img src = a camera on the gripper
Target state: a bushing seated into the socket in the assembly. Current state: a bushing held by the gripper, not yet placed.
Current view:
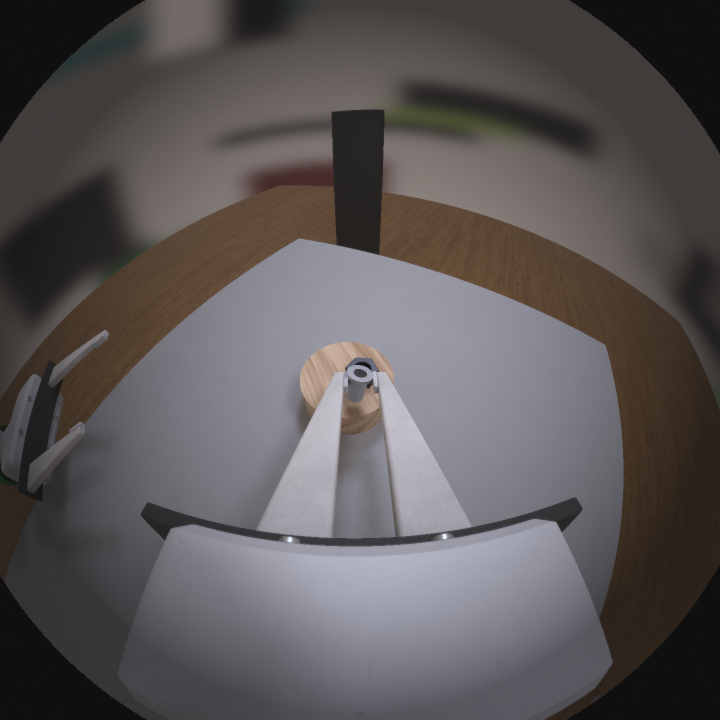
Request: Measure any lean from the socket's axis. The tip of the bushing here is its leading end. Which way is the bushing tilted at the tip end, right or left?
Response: Left
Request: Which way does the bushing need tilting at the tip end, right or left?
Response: Right
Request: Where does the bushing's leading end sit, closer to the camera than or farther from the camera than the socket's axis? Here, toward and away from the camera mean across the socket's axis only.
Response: closer
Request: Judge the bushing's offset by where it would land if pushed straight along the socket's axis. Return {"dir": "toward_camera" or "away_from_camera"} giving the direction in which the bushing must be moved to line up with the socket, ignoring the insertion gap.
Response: {"dir": "away_from_camera"}
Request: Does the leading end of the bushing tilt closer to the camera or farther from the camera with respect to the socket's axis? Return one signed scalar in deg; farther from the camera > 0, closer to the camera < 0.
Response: -15
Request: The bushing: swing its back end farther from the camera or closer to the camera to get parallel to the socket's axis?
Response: closer
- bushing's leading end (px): (354, 395)
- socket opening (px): (362, 368)
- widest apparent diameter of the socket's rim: 18 px
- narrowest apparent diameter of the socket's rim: 14 px
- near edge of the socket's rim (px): (362, 375)
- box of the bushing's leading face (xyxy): [344, 389, 363, 402]
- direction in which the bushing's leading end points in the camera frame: [-0.20, 0.80, 0.56]
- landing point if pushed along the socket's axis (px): (354, 398)
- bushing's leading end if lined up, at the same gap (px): (362, 365)
